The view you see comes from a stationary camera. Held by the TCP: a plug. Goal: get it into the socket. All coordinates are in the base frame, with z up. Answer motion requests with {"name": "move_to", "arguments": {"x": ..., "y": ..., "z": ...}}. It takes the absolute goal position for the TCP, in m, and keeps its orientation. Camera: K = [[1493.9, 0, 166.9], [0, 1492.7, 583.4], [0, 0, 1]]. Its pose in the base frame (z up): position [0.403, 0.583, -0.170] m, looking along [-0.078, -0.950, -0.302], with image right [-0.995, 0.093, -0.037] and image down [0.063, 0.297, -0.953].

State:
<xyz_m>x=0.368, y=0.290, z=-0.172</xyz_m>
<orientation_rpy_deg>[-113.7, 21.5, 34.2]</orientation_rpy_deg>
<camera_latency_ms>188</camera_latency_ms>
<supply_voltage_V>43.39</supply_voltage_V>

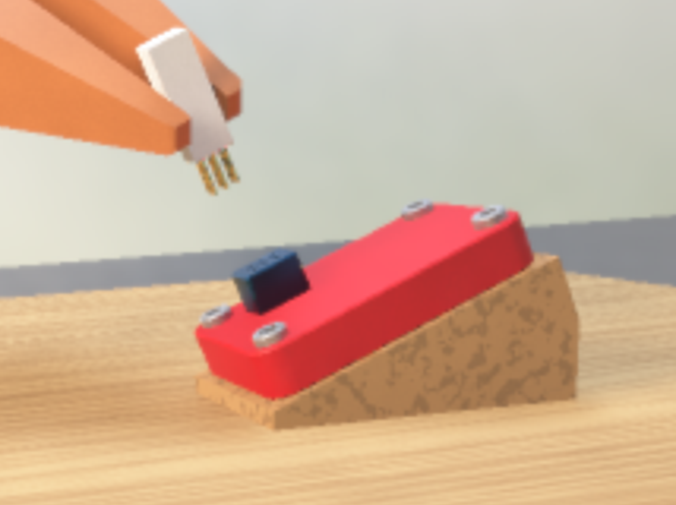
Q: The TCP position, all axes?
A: x=0.368, y=0.290, z=-0.172
